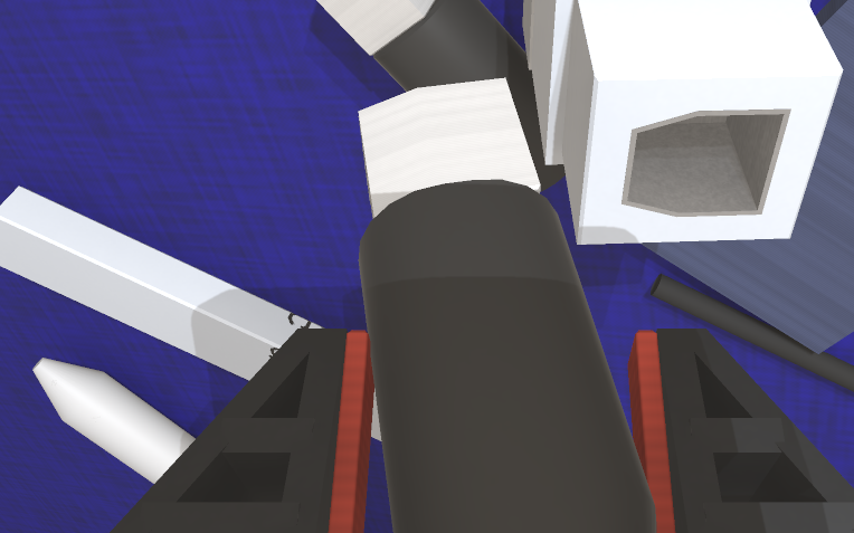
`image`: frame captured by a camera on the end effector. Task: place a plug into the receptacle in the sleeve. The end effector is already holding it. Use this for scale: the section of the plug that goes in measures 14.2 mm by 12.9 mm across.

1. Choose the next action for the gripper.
Swing the plug's rear end 7.2° to the left and 2.4° toward the viewer, pivoting on its tip. Shift the plug 26 mm to the right and 11 mm away from the viewer. Then slide it straight in.
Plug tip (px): [434, 137]
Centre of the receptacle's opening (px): [701, 166]
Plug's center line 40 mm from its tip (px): [515, 491]
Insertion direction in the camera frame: [-0.06, -0.70, 0.71]
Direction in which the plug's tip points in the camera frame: [-0.19, -0.70, 0.68]
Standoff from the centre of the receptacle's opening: 1 mm
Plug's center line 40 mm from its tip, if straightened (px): [441, 493]
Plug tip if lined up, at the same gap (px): [703, 173]
